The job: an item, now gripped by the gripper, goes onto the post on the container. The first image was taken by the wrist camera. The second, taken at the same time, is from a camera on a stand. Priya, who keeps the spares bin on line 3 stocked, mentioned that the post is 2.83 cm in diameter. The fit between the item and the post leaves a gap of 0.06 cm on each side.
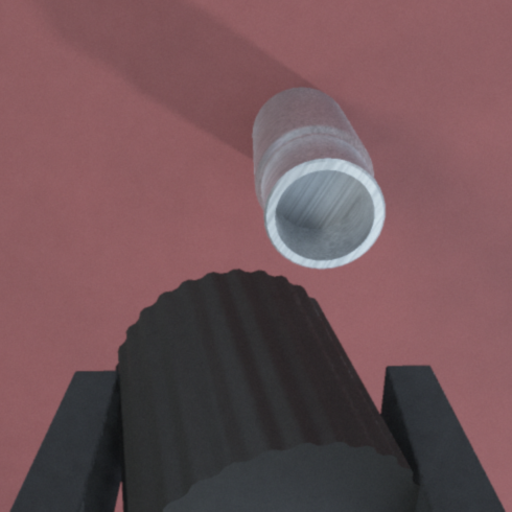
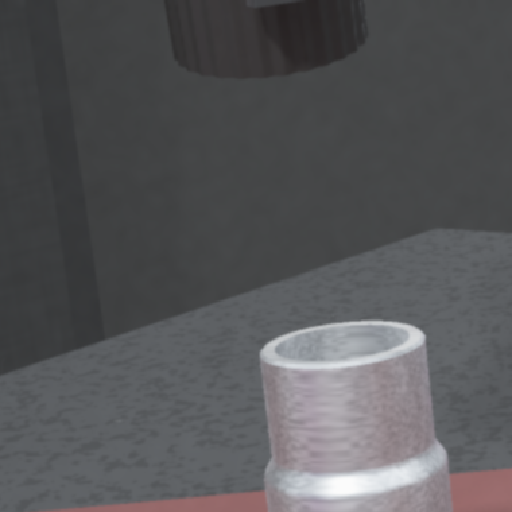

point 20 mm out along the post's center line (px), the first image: (337,258)
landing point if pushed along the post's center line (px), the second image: (303,317)
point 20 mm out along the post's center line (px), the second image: (329,227)
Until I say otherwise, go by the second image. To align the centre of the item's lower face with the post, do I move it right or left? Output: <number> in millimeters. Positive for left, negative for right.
-6.2
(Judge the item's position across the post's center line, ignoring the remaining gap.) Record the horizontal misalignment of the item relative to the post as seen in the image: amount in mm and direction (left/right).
6.2 mm left
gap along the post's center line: 49.5 mm
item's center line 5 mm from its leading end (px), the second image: (267,16)
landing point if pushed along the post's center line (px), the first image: (232,224)
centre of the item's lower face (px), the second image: (271,44)
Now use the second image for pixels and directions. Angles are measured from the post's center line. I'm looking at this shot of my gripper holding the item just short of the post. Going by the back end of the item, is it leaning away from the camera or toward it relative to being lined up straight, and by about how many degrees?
Toward the camera, 14°
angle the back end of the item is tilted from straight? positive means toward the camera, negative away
+14°
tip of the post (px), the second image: (342,342)
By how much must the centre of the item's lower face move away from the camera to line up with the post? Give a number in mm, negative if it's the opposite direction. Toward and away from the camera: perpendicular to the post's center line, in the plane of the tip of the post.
-20.6
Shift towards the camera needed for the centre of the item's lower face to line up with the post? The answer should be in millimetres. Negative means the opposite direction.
20.6
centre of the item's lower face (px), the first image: (226,359)
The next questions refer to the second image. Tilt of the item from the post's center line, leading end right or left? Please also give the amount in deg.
right, 2°
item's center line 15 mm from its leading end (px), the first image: (248,436)
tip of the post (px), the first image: (324,216)
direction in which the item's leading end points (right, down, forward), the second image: [0.07, 0.88, 0.48]
